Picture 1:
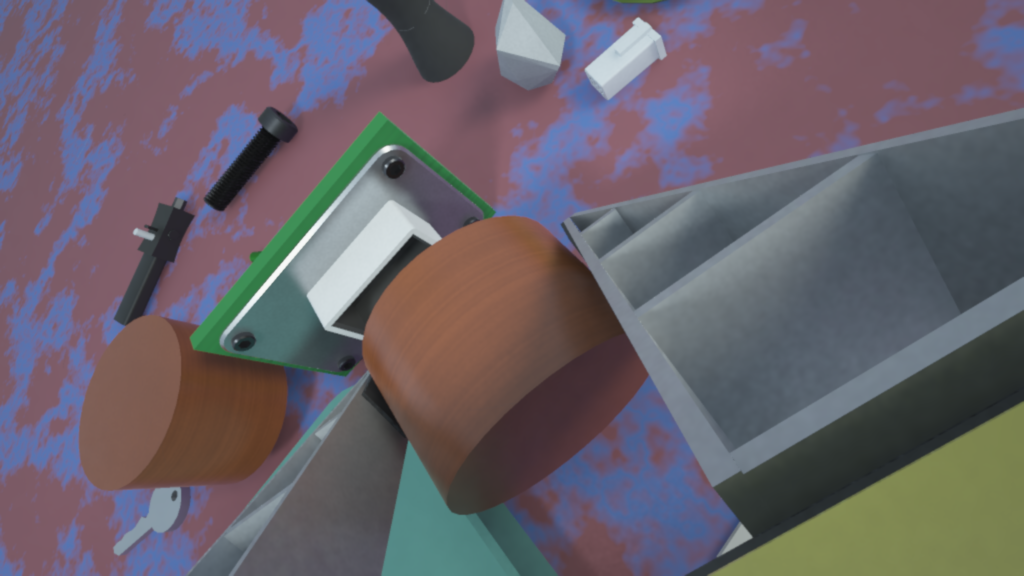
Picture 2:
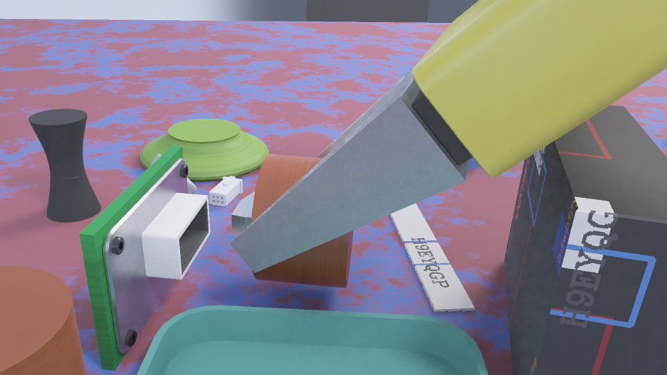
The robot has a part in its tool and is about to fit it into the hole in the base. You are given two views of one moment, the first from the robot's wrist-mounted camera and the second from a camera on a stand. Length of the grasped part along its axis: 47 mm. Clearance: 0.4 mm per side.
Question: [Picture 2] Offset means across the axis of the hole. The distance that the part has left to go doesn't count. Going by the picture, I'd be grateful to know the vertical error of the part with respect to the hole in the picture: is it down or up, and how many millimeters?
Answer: Up, 10 mm
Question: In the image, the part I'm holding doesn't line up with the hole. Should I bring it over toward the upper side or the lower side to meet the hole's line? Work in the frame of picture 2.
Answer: lower
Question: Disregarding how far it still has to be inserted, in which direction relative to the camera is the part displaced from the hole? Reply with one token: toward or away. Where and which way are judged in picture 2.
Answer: away
